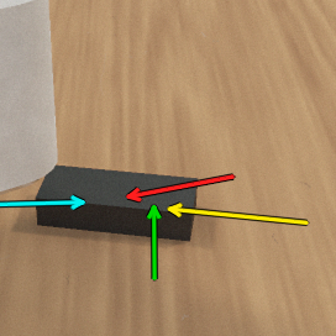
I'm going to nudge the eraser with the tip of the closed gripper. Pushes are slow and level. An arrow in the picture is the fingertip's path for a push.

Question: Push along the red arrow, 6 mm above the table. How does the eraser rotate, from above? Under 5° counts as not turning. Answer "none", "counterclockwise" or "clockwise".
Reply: clockwise
